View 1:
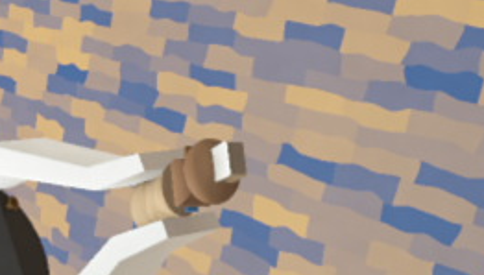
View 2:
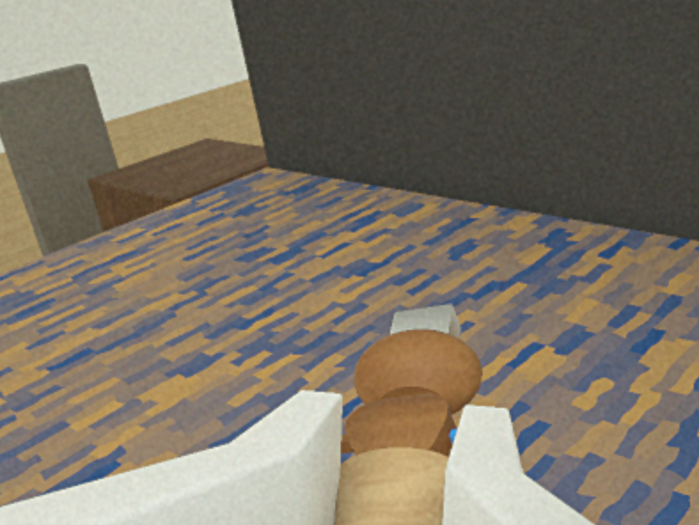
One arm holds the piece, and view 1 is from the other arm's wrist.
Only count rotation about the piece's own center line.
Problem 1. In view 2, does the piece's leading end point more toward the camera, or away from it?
Away
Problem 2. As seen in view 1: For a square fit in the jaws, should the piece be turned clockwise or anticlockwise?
Anticlockwise
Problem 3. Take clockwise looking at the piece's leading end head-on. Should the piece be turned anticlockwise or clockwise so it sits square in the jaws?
Anticlockwise
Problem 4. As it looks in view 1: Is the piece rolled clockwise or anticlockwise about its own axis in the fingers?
Clockwise
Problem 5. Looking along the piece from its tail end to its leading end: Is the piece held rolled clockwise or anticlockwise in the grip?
Anticlockwise
